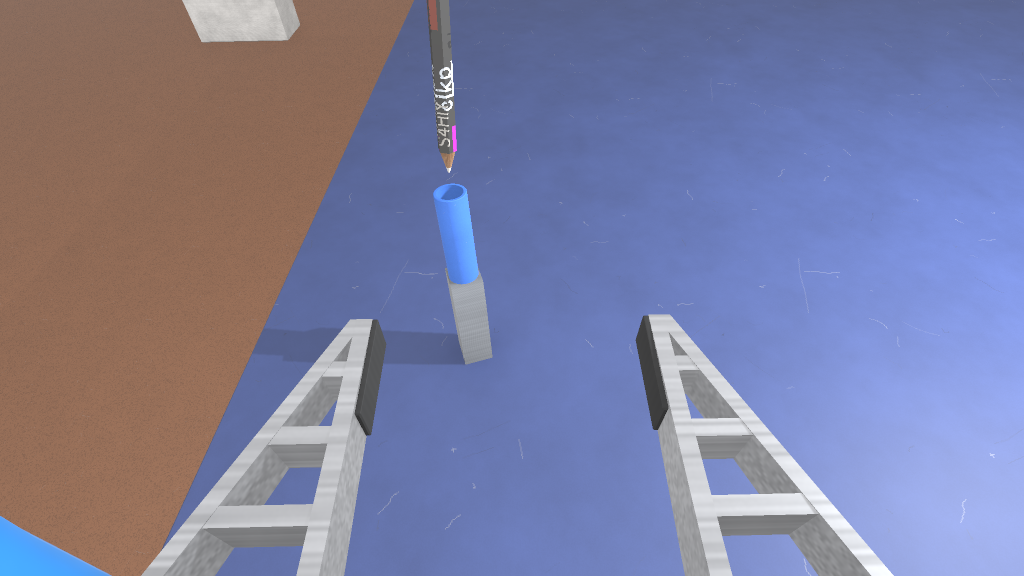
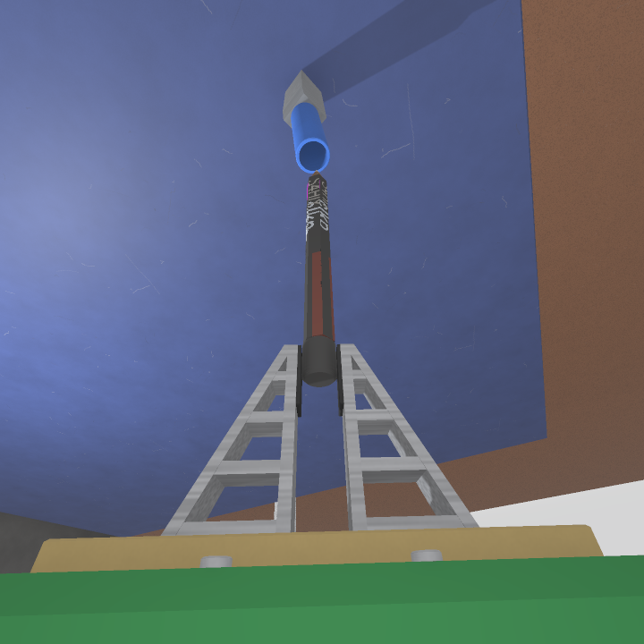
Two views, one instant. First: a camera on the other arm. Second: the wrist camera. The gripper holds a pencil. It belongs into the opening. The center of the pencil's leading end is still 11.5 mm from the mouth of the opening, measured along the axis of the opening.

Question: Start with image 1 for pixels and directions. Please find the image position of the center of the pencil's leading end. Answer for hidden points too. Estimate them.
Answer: [449, 172]
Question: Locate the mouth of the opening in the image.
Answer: [449, 192]
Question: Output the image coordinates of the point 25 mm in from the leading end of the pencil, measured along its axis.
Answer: [446, 132]
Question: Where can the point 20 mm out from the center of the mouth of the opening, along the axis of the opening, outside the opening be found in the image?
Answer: [444, 161]
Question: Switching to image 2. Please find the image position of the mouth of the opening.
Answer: [313, 156]
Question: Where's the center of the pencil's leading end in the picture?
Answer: [316, 171]
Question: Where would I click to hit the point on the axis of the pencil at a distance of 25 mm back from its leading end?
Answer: [316, 193]
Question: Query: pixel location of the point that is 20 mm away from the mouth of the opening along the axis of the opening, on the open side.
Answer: [316, 171]
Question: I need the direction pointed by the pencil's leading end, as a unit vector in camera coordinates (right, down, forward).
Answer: [-0.02, -0.77, 0.64]
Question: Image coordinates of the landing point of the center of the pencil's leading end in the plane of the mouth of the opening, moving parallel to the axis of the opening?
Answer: [314, 162]
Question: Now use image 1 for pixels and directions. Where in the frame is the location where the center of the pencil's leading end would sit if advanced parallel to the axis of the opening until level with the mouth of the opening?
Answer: [451, 189]
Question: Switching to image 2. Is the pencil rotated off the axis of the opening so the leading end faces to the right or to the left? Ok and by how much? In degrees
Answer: Right, 5°
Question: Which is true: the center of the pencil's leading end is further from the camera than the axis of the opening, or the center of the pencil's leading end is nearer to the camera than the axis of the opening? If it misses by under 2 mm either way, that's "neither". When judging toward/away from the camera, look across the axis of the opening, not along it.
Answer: Further
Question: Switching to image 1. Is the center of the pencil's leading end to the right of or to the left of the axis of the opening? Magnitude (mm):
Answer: Right, 1.5 mm
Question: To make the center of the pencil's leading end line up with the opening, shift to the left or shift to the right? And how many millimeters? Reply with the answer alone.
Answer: Left, 1.5 mm
